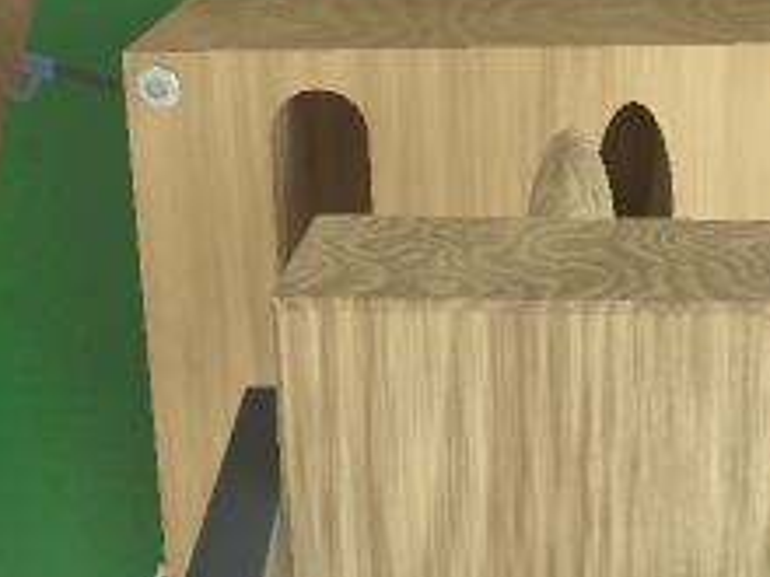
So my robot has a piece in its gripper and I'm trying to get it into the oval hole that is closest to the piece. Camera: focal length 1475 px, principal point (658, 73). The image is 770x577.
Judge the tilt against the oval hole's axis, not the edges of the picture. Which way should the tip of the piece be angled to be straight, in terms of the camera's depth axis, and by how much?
Away from the camera, 2°
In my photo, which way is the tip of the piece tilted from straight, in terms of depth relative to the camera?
Toward the camera
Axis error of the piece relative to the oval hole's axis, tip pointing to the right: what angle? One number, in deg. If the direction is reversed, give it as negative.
4
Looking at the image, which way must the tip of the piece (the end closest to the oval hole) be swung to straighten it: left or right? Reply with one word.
left
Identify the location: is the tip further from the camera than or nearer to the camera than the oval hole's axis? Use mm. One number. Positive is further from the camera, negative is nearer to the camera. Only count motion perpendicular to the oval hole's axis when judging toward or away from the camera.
-4.6
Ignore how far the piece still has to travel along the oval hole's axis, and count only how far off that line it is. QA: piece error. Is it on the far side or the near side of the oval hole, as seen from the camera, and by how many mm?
Near side, 4.6 mm
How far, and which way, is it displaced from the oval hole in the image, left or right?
10.5 mm left
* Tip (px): (570, 243)
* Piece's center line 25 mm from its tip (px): (562, 316)
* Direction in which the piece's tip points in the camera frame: [-0.01, -0.28, 0.96]
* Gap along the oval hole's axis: 25.3 mm
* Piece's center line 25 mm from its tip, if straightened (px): (574, 309)
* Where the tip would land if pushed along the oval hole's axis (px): (567, 189)
